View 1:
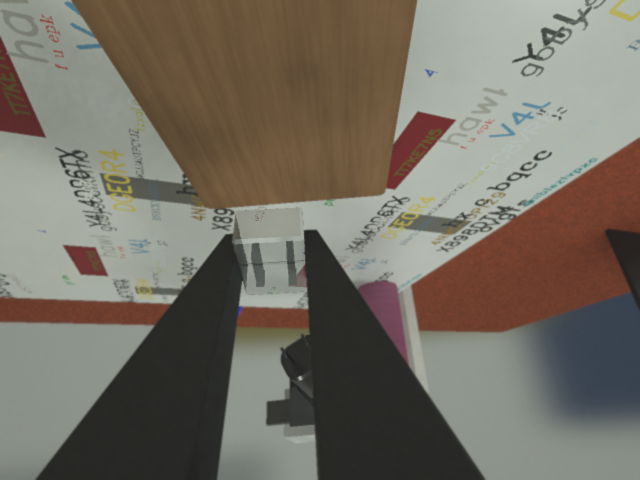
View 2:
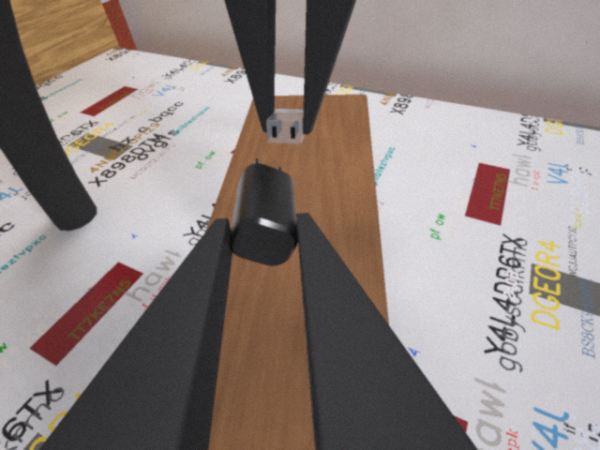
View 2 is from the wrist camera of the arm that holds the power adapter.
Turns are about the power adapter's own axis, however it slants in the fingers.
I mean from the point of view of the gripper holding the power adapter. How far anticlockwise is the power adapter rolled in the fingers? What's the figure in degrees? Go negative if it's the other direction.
-27
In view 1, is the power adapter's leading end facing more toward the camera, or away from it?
toward
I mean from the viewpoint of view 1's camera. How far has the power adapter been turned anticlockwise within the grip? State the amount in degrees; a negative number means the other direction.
27
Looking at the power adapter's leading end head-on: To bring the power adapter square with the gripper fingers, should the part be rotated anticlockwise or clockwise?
clockwise
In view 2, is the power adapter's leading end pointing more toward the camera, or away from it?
away
